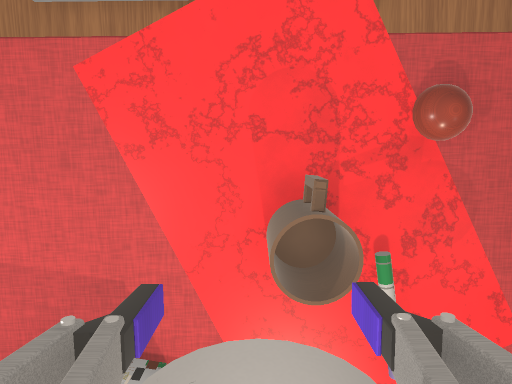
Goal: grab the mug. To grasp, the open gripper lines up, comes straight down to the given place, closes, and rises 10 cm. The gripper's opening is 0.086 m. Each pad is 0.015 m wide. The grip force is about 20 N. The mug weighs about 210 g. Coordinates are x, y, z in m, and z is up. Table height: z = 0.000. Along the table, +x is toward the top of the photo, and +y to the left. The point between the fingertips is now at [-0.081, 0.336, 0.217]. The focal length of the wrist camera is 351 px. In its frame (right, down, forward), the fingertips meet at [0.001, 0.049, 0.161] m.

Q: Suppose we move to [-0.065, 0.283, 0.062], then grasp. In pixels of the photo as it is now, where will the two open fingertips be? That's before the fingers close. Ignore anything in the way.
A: [268, 209] and [364, 208]

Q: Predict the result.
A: It's held firmly, and lifts cleanly.

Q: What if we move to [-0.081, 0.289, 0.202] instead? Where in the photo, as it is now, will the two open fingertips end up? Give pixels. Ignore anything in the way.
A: [266, 287] and [439, 285]

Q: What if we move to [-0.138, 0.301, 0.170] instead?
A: [244, 356] and [385, 355]

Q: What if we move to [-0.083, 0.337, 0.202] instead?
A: [170, 291] and [342, 289]

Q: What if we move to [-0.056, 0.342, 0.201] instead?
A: [158, 237] and [332, 235]
